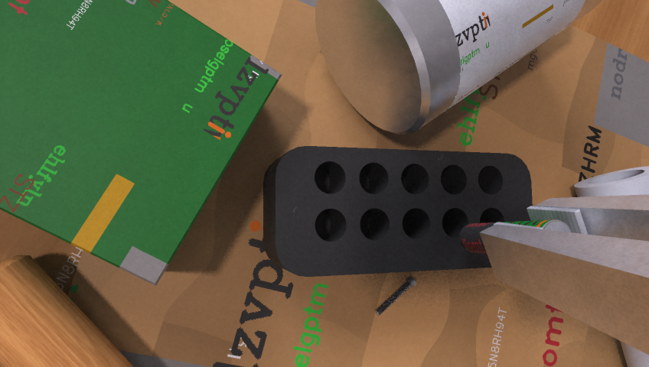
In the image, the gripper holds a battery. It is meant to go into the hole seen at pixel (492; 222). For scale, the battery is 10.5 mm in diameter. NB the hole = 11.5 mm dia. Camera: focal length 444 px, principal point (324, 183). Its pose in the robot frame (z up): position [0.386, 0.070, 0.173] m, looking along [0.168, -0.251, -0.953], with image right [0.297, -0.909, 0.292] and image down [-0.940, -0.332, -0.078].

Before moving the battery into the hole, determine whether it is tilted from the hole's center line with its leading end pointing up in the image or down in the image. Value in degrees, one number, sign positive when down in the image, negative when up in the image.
2
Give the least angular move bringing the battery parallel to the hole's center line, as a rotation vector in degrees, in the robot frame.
[6, 0, 0]
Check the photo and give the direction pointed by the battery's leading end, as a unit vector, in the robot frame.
[0.00, -0.10, -0.99]
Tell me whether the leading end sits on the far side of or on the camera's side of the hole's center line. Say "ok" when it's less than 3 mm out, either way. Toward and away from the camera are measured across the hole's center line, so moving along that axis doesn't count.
Camera's side
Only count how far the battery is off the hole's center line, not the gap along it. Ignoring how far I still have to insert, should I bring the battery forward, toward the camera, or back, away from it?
I should bring it back.
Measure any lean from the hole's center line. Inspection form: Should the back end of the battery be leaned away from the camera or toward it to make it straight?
The back end should be leaned 6° away from the camera.
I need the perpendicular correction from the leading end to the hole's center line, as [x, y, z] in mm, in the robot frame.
[9.8, -12.0, 0.0]
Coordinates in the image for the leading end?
(472, 237)
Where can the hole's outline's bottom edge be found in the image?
(492, 237)
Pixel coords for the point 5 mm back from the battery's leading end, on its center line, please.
(479, 238)
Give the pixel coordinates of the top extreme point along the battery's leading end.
(471, 224)
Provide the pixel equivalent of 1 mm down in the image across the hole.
2.6
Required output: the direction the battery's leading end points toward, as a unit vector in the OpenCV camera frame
[-0.20, 0.11, 0.97]
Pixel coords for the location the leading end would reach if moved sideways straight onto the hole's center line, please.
(504, 222)
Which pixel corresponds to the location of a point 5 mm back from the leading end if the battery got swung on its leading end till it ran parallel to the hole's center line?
(480, 238)
